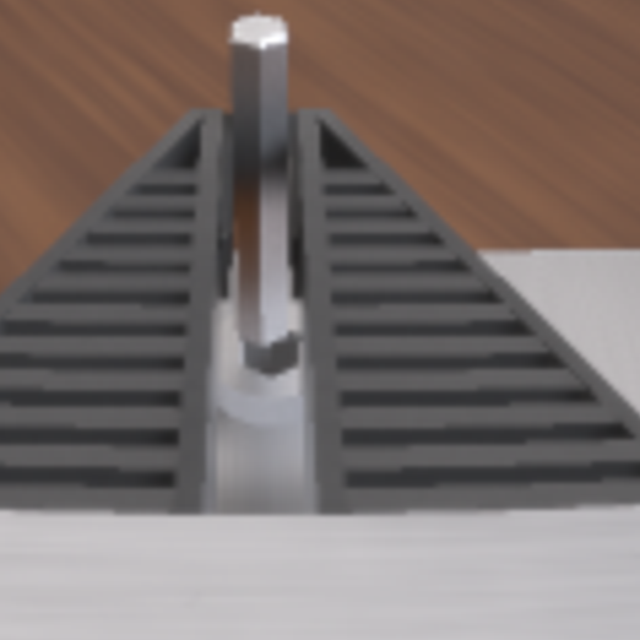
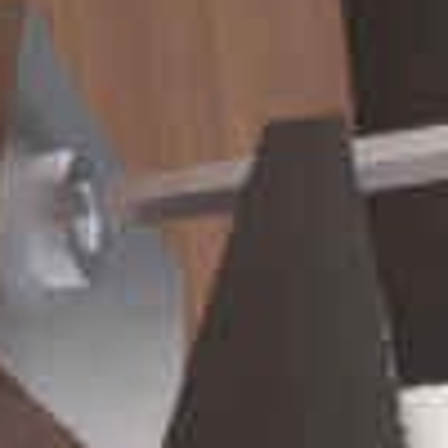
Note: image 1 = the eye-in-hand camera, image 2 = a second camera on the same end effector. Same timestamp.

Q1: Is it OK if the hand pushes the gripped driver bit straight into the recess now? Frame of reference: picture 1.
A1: Not yet. Tilt the gripped driver bit's rear end 4 degrees to the near side, pivoting on its tip. Move the gripped driver bit 0.0010 m right and 0.0006 m to the near side. Then slide it straight in.
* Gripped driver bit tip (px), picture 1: (262, 330)
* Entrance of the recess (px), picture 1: (271, 349)
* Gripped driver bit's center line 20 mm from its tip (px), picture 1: (260, 173)
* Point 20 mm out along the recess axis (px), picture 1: (272, 205)
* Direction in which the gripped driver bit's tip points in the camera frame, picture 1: [0.01, 0.84, 0.55]
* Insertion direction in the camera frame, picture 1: [0.00, 0.80, 0.60]
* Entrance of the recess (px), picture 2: (86, 217)
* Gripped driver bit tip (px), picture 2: (106, 206)
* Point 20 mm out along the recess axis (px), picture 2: (276, 201)
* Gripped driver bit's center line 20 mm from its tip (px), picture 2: (297, 176)
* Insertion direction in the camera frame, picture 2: [-0.98, 0.11, 0.14]
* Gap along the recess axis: 0.0024 m
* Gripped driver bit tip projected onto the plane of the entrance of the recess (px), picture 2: (84, 208)
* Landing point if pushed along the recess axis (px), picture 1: (262, 346)
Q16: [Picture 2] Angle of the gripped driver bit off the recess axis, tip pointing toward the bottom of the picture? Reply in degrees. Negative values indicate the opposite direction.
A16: 4
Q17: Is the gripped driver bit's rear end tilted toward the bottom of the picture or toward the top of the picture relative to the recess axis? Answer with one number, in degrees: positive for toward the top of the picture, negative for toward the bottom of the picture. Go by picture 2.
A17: 4
